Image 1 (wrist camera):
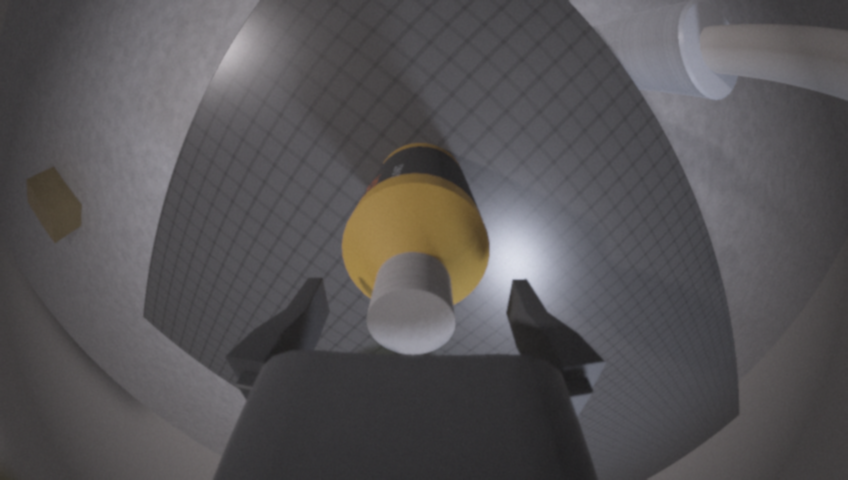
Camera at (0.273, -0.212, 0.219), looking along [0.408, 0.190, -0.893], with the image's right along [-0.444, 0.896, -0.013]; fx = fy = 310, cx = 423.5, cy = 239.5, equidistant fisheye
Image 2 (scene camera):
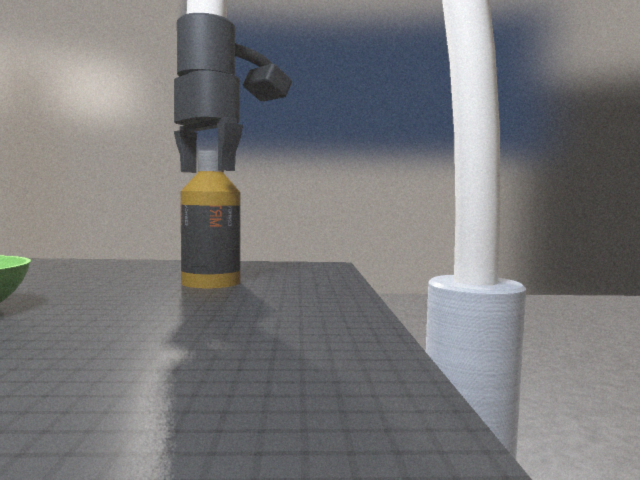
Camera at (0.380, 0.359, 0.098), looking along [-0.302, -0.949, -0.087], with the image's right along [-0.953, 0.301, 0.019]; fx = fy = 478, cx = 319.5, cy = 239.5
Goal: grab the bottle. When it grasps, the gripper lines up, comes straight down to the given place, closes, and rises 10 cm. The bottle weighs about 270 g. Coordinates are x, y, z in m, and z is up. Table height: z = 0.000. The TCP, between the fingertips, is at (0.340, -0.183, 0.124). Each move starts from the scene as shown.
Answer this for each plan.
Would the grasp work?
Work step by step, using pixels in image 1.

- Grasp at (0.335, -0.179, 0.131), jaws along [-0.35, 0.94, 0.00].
Open fingertips: (333, 292) and (525, 309)
Their height above the table: 0.131 m
Way in: clear.
The fingers overlap it by 0.016 m from their tips.
Width at the pads: 0.028 m
Once gripped, the pads press on it head-on.
Weight: about 270 g
Center of mass: (418, 217), 0.003 m horizontally from the middle of where it's gripped
The pads can hold that.
Answer: Yes.

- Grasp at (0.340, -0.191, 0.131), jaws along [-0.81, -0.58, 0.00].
Open fingertips: (371, 207) and (413, 364)
Their height above the table: 0.131 m
Way in: clear.
The fingers overlap it by 0.015 m from their tips.
Width at the pads: 0.027 m
Once gripped, the pads press on it head-on.
Weight: about 270 g
Center of mass: (418, 217), 0.007 m horizontally from the middle of where it's gripped
The pads can hold that.
Answer: Yes.

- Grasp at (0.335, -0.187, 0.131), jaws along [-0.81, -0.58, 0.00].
Open fingertips: (390, 199) and (427, 361)
Their height above the table: 0.131 m
Way in: clear.
The fingers overlap it by 0.015 m from their tips.
Width at the pads: 0.027 m
Once gripped, the pads press on it head-on.
Weight: about 270 g
Center of mass: (418, 217), 0.000 m horizontally from the middle of where it's gripped
The pads can hold that.
Answer: Yes.
